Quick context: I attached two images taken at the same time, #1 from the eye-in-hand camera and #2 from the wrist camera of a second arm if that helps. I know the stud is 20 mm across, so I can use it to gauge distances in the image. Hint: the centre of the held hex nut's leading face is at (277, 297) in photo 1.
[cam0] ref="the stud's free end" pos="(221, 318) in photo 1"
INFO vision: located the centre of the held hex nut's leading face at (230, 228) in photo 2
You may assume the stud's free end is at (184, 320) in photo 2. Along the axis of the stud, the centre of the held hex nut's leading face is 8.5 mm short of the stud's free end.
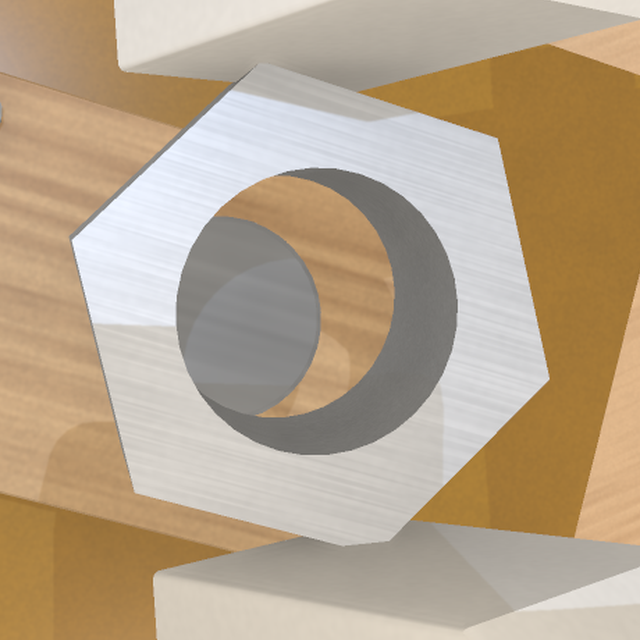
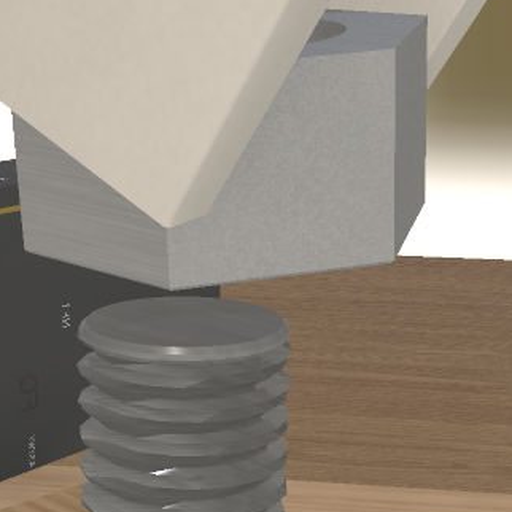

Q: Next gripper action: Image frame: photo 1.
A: Swing the held hex nut's rear end 5° up in the image, pivoting on its leading end. Move the held hex nut 4 mm left and 2 mm down in the image. Then push it straight on.
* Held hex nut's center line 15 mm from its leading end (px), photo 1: (313, 310)
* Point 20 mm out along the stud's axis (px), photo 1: (260, 317)
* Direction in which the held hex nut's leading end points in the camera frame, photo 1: [-0.17, -0.05, 0.98]
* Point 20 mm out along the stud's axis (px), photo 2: (186, 97)
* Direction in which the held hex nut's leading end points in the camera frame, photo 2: [0.06, 0.93, 0.37]
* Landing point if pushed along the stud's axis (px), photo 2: (228, 321)
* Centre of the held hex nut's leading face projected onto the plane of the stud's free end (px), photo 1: (259, 299)
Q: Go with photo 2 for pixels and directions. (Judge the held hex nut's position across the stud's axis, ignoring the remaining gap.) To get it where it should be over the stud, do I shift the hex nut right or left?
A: left
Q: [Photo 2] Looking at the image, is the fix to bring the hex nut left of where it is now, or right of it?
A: The fix is to bring it left.
